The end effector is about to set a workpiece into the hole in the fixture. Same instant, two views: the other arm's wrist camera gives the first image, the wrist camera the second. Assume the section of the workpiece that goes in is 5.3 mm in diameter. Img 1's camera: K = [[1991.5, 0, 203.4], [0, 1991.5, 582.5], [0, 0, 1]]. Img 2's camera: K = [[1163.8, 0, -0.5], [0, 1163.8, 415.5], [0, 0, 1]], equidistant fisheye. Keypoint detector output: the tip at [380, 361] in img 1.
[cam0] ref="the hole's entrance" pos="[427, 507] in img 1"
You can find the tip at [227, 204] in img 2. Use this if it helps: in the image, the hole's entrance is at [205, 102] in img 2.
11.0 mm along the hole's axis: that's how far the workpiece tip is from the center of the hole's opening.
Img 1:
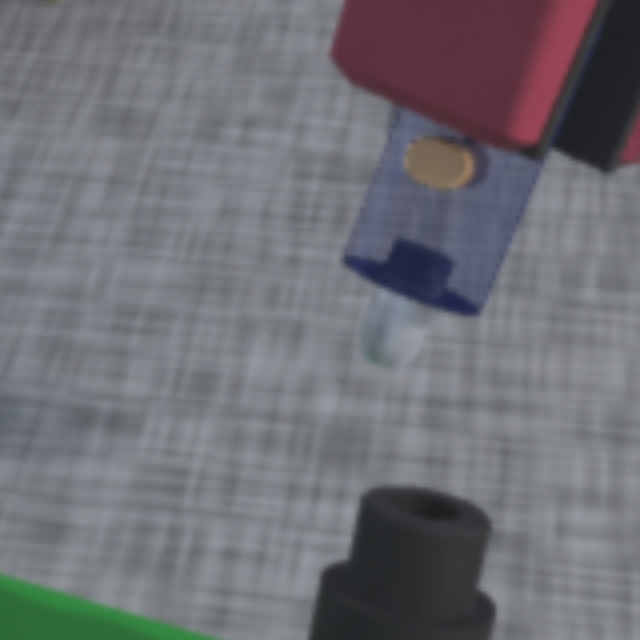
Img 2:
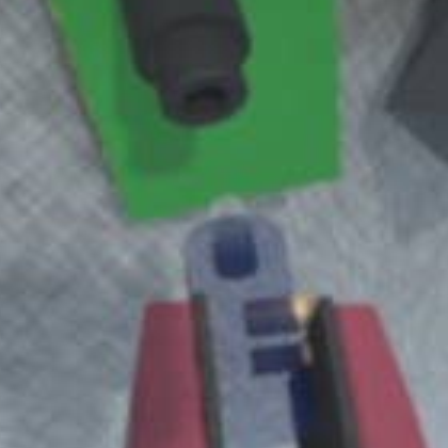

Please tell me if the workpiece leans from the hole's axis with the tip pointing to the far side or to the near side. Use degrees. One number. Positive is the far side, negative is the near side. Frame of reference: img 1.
-2
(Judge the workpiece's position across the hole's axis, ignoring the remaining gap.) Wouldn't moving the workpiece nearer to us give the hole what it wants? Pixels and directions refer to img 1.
Yes
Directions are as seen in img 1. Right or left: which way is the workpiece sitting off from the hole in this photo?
left
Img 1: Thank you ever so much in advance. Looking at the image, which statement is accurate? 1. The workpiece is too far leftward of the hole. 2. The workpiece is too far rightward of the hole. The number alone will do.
1
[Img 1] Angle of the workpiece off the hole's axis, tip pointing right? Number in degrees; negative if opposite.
-11
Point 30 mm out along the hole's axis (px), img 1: [505, 148]
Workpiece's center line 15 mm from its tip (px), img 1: [450, 190]
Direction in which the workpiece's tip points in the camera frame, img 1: [-0.34, 0.88, 0.34]
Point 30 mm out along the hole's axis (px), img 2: [258, 319]
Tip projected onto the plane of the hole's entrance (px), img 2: [209, 131]
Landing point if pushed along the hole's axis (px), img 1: [354, 486]
